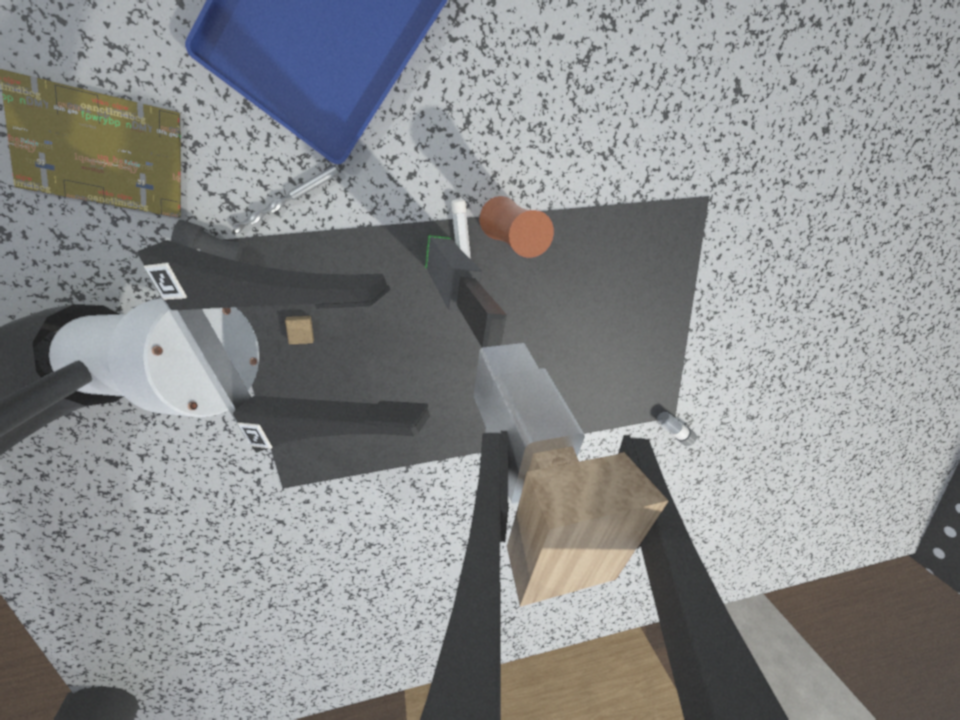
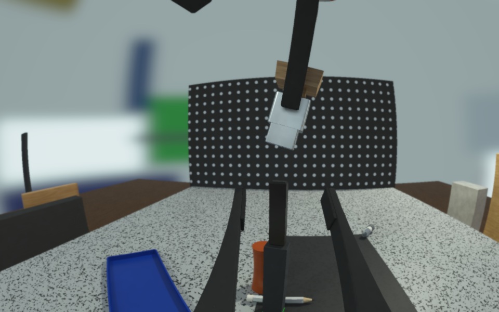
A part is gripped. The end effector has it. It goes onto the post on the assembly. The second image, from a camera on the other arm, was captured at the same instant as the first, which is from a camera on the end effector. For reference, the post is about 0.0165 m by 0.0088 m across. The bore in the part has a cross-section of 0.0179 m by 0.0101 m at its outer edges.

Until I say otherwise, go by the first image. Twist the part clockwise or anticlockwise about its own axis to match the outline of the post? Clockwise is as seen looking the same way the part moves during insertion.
clockwise
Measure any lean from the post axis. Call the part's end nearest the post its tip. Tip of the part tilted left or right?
Left
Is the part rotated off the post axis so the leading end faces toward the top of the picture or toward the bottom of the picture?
up
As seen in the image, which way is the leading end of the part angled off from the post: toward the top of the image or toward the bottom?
top
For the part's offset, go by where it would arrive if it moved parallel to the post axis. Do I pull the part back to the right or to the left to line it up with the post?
right
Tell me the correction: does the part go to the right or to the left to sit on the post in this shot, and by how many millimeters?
To the right, 8 millimeters
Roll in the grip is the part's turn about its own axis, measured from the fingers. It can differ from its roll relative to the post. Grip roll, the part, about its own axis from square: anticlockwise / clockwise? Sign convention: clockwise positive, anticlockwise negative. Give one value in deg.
+5
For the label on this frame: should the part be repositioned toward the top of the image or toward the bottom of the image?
Top
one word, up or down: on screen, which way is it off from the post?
down
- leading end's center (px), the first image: x=498, y=370
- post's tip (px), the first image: x=495, y=333
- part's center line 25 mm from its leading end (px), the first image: x=522, y=420
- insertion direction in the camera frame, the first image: [-0.22, -0.41, 0.89]
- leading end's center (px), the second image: x=279, y=146
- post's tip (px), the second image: x=278, y=181
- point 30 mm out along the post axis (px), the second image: x=278, y=149
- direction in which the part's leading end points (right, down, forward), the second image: [-0.29, 0.96, 0.06]
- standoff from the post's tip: 0.033 m
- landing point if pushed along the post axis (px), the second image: x=279, y=182
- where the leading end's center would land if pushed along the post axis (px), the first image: x=478, y=338
